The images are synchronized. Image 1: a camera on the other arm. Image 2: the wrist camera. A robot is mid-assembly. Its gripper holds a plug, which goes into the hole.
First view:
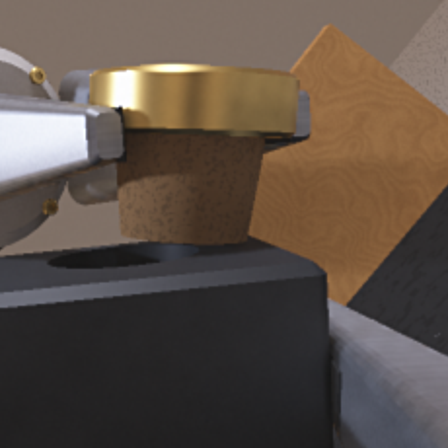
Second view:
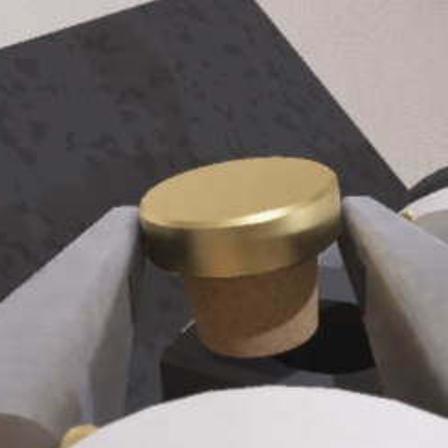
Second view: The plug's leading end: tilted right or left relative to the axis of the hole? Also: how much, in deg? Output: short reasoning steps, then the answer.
Leading end at (257, 326)
30 mm back along its center line: (236, 192)
If it were straight, that would be at (253, 194)
The difference has a component of 17.7 px left
At about 5.06 px/mm, that's 17.7 / 5.06 = 3.5 mm
Its rear end leans asin(3.5 / 30) = 7° that way, so its leading end points right
Answer: Right, 7°
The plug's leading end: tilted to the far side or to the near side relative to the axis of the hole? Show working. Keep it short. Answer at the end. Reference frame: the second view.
Leading end at (257, 326)
30 mm back along its center line: (236, 192)
If it were straight, that would be at (253, 194)
The difference has a component of 3.2 px to the far side
At about 1.89 px/mm, that's 3.2 / 1.89 = 1.7 mm
Its rear end leans asin(1.7 / 30) = 3° that way, so its leading end points to the near side
Answer: Near side
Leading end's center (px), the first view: (183, 236)
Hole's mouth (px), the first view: (122, 255)
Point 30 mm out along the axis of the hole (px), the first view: (109, 96)
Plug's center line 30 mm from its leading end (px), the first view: (192, 81)
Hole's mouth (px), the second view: (326, 334)
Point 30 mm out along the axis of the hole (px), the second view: (327, 201)
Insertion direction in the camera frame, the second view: [0.07, 0.93, 0.36]
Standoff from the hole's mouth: 1.8 mm
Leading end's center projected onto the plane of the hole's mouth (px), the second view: (258, 334)
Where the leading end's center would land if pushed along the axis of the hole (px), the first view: (183, 245)
